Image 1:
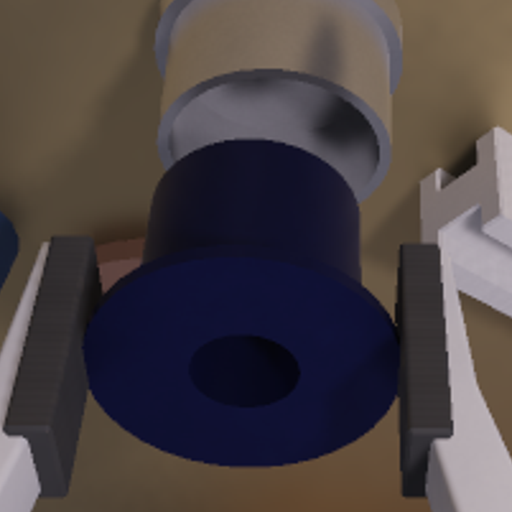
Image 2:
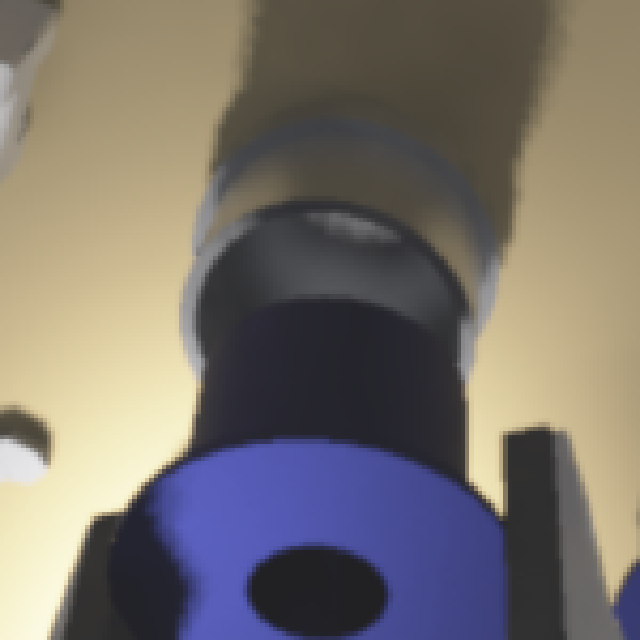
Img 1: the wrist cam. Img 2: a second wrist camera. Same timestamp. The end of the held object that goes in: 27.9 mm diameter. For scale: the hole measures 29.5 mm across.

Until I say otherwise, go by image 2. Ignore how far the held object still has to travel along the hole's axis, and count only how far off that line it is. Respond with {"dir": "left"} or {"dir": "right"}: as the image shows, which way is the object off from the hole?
{"dir": "right"}

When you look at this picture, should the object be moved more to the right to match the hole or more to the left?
left

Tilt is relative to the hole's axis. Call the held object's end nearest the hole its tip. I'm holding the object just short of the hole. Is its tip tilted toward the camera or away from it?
Toward the camera.

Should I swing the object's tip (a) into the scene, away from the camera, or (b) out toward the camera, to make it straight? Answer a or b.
a

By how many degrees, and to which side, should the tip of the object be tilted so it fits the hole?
5° to the right

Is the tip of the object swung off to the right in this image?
No.

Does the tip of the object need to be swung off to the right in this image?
Yes.
